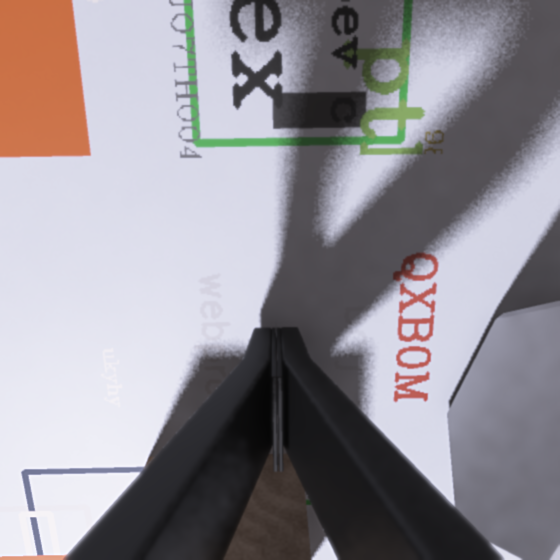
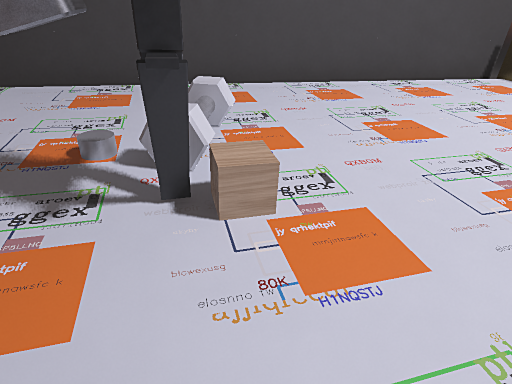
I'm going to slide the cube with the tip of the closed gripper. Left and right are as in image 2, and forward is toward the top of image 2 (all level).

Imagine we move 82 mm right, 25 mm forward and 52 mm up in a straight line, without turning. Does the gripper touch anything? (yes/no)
yes
